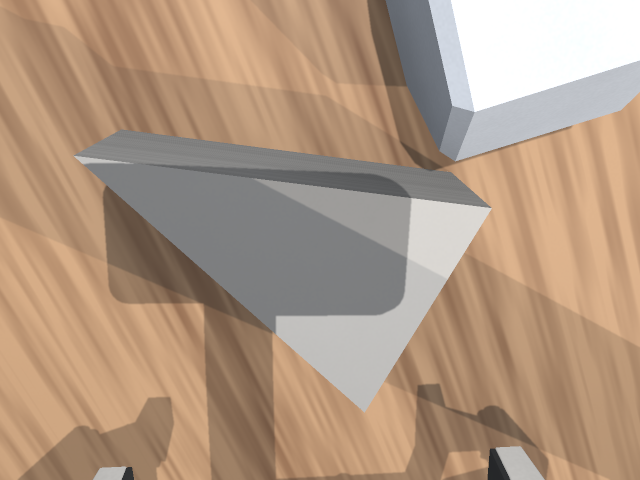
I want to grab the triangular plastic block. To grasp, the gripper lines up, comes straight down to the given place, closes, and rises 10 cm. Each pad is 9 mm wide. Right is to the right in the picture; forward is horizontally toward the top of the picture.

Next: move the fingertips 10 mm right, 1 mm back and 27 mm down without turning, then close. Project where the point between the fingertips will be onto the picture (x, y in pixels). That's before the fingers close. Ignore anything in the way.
[352, 399]

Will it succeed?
No.
